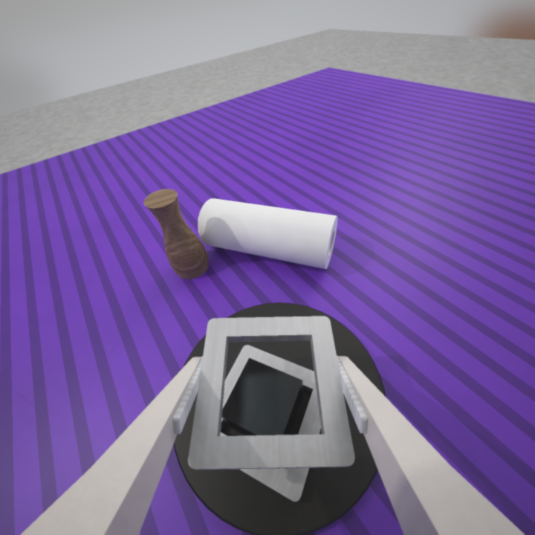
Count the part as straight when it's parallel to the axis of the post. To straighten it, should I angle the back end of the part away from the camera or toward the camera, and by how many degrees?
Away from the camera, 4 degrees
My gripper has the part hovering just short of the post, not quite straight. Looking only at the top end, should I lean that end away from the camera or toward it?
Away from the camera.
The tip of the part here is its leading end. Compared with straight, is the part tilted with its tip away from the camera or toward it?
It's tilted with its tip away from the camera.
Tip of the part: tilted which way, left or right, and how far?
4° to the left
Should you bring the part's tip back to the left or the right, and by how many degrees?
The right, 4°
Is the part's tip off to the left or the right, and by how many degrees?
The left, 4°
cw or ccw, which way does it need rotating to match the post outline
cw
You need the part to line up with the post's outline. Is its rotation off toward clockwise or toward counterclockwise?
It's off toward counterclockwise.
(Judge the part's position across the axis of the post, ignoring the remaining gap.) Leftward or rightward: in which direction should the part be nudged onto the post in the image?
Leftward
